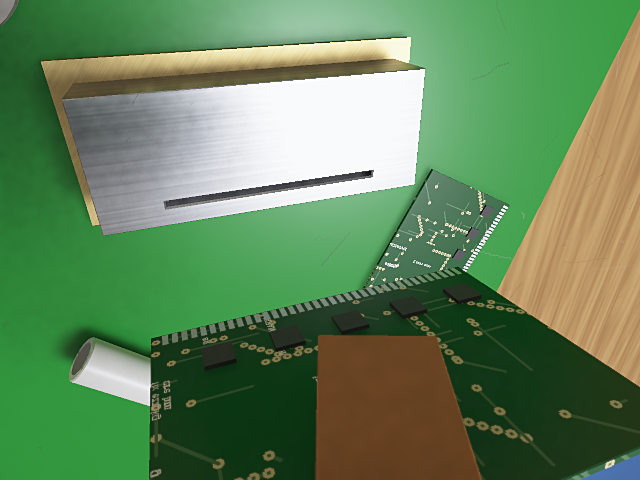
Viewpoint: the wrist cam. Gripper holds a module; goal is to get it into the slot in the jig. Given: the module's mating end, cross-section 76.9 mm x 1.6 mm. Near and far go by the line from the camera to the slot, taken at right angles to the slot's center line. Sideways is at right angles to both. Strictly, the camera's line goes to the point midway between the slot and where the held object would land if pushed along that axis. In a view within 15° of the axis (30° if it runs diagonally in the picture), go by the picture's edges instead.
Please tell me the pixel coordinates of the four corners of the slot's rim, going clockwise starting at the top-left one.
[169, 201], [369, 171], [368, 176], [170, 207]
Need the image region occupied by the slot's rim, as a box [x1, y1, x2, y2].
[169, 171, 369, 207]
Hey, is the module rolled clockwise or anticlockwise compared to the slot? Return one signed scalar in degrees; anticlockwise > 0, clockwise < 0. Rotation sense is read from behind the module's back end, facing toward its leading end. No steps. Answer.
0
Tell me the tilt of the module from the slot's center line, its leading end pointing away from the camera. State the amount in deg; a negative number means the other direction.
+7
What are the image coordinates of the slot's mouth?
[275, 188]
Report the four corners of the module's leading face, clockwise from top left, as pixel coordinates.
[159, 335], [452, 267], [451, 272], [160, 342]
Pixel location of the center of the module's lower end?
[319, 301]
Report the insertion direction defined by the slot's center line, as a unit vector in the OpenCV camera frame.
[-0.32, -0.47, 0.82]
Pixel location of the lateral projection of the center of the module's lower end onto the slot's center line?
[343, 293]
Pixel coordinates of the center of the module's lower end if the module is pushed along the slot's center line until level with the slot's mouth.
[259, 192]
